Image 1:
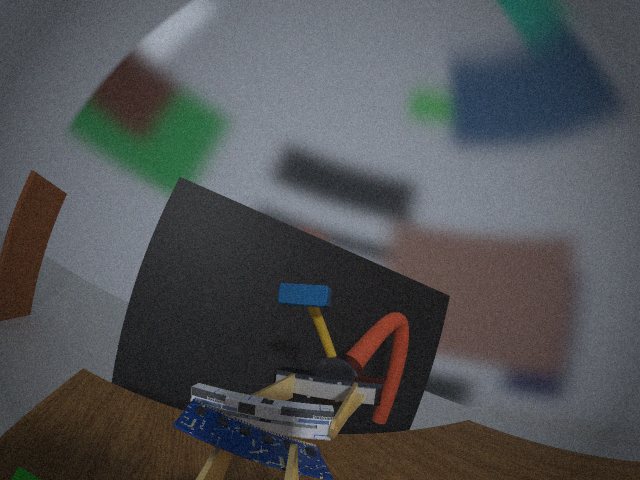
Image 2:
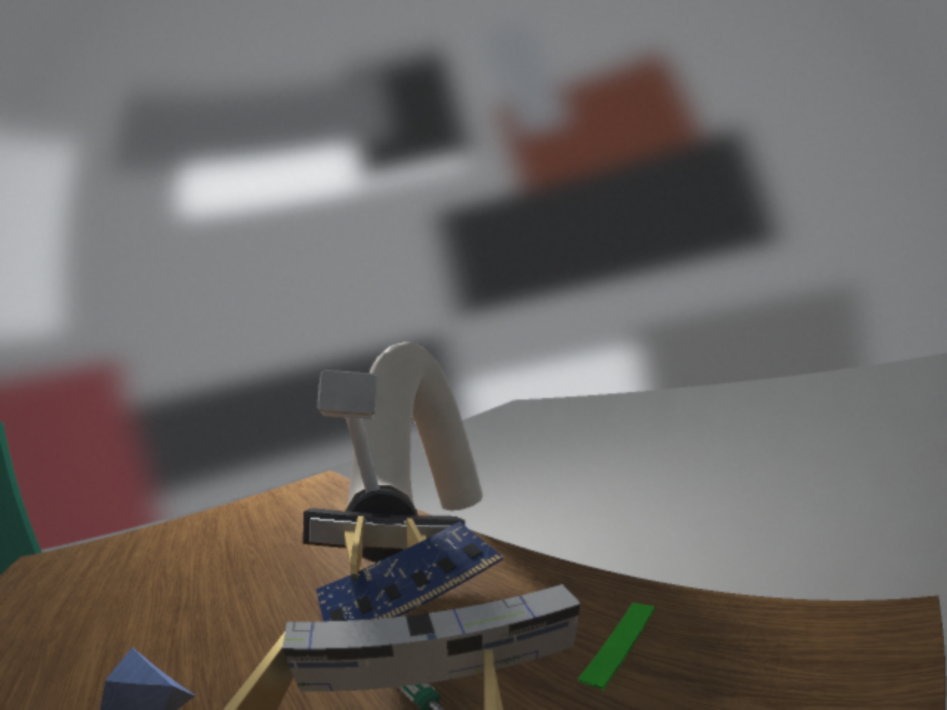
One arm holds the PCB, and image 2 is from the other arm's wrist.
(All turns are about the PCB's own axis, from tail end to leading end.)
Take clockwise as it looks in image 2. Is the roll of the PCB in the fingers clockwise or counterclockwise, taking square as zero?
counterclockwise
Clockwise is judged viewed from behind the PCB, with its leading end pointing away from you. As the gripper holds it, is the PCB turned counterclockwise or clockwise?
clockwise
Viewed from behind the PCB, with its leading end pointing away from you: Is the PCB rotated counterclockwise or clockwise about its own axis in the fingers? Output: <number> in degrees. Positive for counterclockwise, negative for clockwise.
-25
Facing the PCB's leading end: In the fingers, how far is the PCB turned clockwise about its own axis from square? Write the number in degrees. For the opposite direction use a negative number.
-25
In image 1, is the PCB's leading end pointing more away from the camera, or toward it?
away
